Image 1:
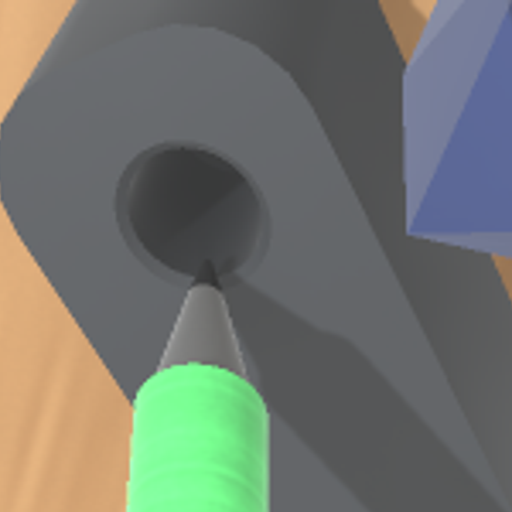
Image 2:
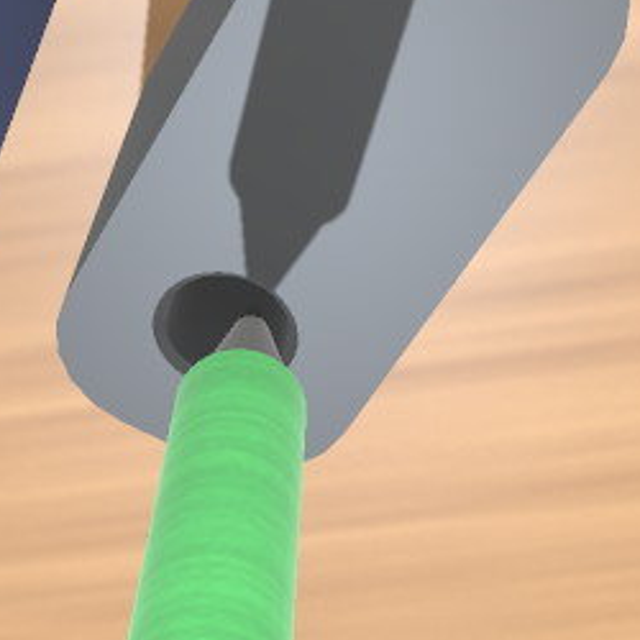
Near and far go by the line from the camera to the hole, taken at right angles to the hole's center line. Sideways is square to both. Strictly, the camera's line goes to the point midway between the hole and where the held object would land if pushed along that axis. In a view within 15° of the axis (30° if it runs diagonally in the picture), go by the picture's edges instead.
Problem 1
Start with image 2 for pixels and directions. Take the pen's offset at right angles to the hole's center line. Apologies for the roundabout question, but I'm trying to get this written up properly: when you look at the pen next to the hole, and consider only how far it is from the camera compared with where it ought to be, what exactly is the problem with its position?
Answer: It's too close to the camera

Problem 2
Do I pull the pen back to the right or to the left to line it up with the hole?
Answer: left

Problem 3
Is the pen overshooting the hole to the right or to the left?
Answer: right

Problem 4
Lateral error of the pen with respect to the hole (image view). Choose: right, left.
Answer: Right

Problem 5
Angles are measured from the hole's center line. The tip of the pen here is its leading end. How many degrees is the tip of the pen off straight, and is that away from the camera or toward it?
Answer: 11°, away from the camera

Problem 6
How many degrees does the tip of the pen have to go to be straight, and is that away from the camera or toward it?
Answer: 11°, toward the camera

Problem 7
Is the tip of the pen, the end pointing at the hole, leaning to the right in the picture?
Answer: No
